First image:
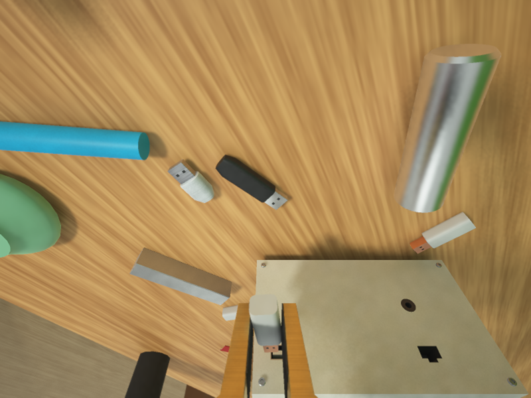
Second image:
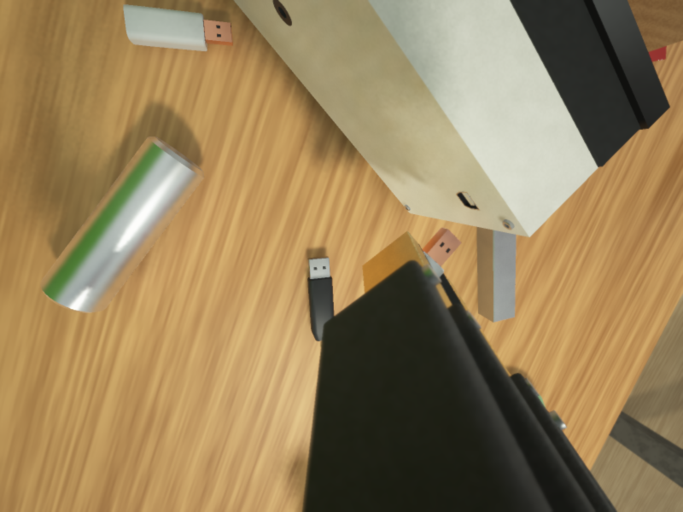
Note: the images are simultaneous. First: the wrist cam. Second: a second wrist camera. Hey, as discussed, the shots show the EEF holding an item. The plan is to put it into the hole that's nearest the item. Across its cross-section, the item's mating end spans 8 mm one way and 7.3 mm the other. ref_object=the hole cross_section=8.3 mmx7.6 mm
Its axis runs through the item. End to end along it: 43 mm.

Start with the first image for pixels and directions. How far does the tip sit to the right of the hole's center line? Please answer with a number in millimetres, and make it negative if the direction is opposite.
-4
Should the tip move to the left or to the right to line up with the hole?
right
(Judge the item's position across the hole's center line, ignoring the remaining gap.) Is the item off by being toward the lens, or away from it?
Toward the lens, 2 mm.
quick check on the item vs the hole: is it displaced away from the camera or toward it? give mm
toward the camera, 2 mm
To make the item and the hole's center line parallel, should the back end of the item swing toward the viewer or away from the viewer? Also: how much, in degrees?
toward, 2 degrees
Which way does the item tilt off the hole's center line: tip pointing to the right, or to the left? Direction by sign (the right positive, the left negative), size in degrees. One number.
6
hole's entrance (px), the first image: [277, 352]
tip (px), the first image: [271, 345]
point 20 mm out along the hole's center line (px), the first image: [278, 337]
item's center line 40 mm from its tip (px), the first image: [264, 308]
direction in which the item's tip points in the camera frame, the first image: [0.10, 0.79, 0.60]
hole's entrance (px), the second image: [466, 200]
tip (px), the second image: [450, 234]
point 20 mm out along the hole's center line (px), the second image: [429, 237]
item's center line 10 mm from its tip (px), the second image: [432, 254]
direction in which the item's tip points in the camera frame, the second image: [0.65, -0.76, -0.05]
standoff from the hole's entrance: 13 mm
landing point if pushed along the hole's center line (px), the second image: [475, 208]
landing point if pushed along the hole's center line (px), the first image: [271, 354]
